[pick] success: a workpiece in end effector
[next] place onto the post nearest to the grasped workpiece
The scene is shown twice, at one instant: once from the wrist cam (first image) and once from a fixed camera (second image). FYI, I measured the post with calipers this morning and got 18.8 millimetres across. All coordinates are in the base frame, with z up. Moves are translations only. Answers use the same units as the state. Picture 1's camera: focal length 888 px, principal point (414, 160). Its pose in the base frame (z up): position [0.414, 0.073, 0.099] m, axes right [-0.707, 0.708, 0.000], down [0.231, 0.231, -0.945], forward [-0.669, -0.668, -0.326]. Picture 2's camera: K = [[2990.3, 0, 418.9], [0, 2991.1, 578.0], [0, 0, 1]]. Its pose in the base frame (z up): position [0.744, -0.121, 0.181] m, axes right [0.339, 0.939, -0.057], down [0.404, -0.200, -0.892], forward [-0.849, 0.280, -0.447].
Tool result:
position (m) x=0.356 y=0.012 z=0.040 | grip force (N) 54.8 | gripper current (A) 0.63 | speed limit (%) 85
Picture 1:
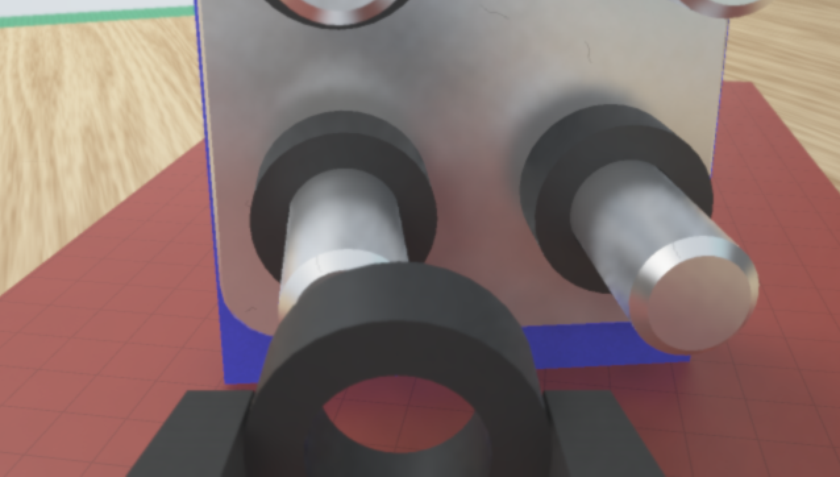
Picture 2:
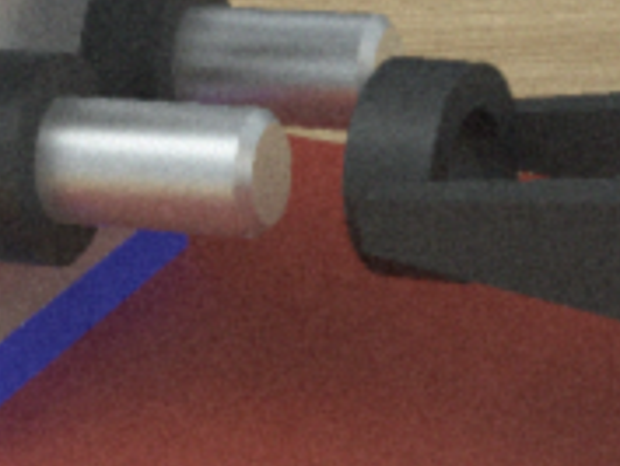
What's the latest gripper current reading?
0.63 A

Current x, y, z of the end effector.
x=0.356 y=0.012 z=0.040

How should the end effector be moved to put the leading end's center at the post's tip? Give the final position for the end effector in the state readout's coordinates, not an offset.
x=0.350 y=-0.004 z=0.040
